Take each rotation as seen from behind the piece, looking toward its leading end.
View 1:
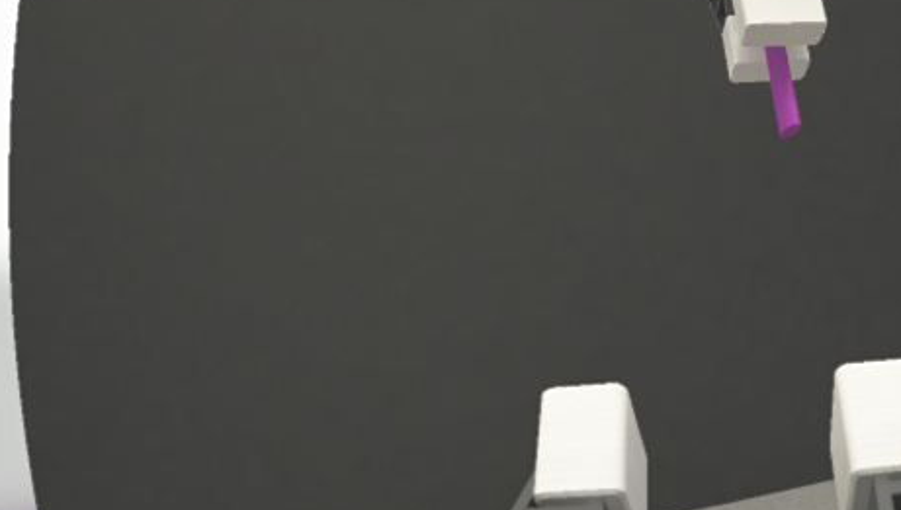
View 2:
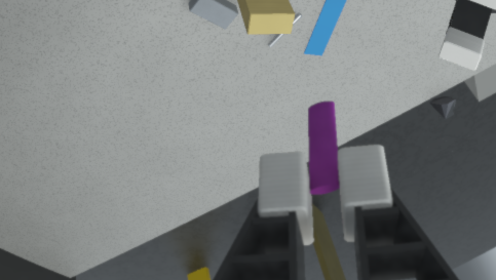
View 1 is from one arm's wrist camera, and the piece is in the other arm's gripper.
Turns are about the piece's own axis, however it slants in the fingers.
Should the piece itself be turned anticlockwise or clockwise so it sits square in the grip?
Clockwise
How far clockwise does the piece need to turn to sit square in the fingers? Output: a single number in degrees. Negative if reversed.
18
